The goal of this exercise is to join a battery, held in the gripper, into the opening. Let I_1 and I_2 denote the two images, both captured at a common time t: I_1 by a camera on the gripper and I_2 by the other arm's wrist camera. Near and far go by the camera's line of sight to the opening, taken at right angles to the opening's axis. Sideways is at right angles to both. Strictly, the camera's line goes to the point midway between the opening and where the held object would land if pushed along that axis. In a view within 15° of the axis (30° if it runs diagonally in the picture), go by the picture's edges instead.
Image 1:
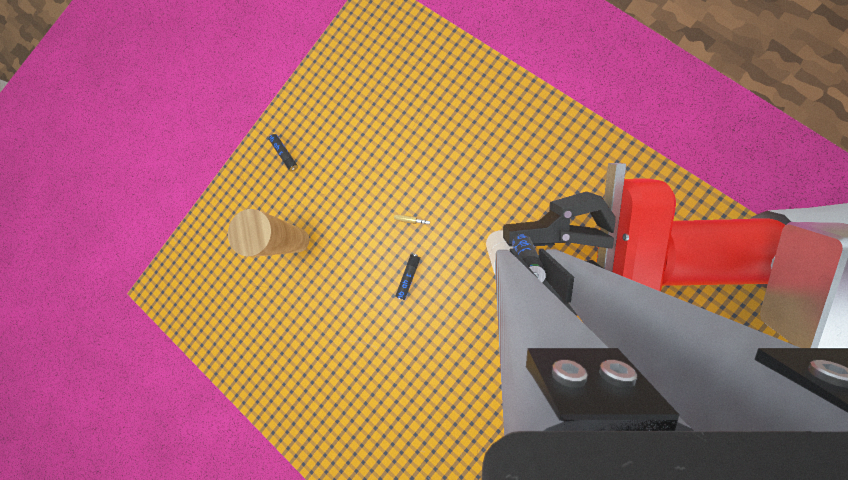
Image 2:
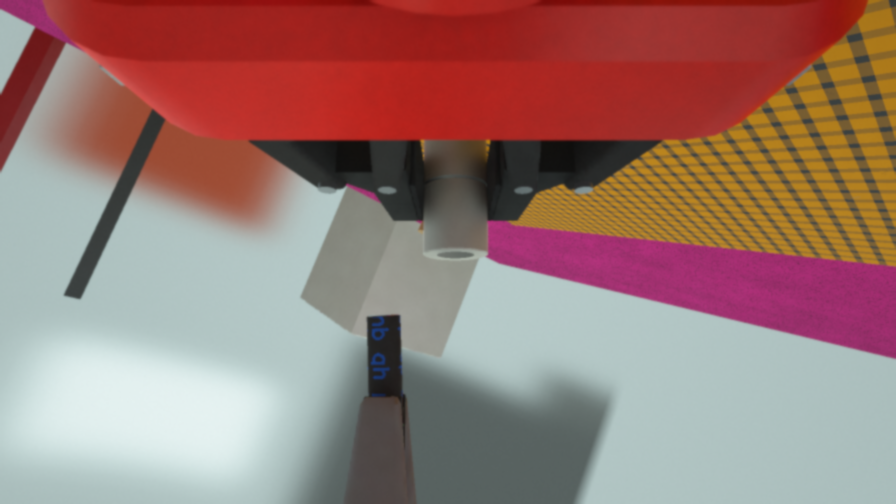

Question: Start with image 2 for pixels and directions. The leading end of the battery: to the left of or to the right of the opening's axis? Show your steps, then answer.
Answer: Tip at (383, 314), opening at (455, 255)
Gap along the axis ≈ 19.4 mm
Pushed straight in, it lands at (385, 254)
Its miss has a component of 70.5 px to the left
Scale that way ≈ 3.09 px/mm
Offset = 70.5 / 3.09 = 22.8 mm
So: left

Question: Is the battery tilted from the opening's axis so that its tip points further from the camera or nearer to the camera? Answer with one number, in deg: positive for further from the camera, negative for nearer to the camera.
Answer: -3
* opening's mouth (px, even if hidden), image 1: (510, 268)
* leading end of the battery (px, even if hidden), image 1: (521, 242)
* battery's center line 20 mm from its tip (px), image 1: (526, 255)
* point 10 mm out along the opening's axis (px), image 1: (513, 274)
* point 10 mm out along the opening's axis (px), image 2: (455, 285)
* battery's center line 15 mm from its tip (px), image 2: (384, 363)
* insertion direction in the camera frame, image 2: [0.00, -0.99, 0.17]
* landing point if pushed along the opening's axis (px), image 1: (515, 233)

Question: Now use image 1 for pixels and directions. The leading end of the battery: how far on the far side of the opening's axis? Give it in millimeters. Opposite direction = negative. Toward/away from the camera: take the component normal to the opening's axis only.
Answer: -19.0

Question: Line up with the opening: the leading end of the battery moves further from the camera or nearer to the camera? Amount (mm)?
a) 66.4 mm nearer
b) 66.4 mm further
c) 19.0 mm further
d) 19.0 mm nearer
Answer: c

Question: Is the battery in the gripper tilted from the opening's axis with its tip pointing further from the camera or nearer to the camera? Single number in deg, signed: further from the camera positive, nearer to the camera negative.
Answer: -1

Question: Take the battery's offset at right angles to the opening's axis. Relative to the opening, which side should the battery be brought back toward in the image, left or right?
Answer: Left

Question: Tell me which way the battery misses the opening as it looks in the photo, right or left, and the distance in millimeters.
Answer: Right, 12.6 millimeters
